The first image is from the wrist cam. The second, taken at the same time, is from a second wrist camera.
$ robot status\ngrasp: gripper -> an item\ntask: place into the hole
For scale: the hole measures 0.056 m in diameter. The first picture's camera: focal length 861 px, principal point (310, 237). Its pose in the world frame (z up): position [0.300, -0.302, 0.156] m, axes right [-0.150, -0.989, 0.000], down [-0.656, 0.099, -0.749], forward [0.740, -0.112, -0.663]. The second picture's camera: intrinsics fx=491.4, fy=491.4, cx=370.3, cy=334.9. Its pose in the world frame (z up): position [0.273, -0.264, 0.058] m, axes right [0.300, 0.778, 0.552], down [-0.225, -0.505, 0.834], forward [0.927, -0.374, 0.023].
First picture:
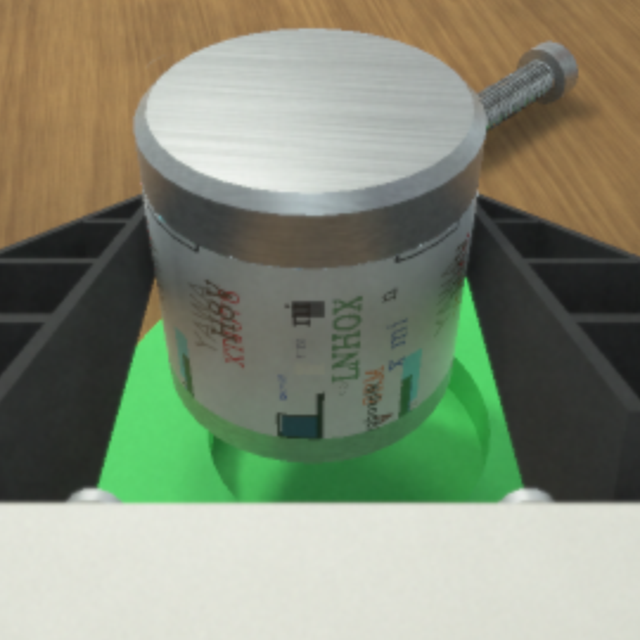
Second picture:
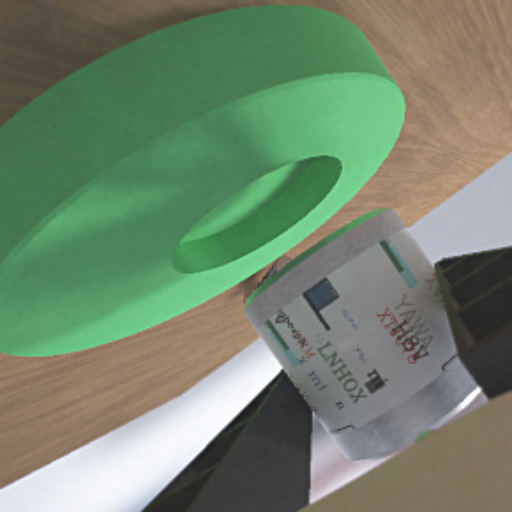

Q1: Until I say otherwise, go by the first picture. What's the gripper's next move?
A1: Tilt the item's back end 3° nearer to the camera, pivoting on its leading end. Move the item 7 mm to the right. Then slide it straight in.

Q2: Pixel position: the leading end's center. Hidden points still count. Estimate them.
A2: (311, 354)

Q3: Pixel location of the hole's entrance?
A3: (347, 416)

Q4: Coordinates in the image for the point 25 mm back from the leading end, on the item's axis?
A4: (310, 250)

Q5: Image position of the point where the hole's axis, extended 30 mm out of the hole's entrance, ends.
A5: (352, 312)

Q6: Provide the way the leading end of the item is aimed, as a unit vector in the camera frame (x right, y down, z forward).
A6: [0.00, 0.78, 0.62]

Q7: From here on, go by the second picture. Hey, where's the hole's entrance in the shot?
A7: (261, 218)

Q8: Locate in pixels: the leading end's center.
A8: (316, 257)

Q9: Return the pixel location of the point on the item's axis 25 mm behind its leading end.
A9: (365, 329)

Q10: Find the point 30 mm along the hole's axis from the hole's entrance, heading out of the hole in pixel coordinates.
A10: (318, 306)

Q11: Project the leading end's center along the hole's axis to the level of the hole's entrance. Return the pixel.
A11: (281, 204)

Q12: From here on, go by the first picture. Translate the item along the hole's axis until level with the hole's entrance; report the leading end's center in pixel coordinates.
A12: (311, 414)

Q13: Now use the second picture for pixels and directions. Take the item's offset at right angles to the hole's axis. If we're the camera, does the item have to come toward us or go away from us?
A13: away from us

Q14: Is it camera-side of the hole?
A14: Yes.

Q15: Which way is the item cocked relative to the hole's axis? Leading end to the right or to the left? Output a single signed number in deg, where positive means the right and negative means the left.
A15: -1
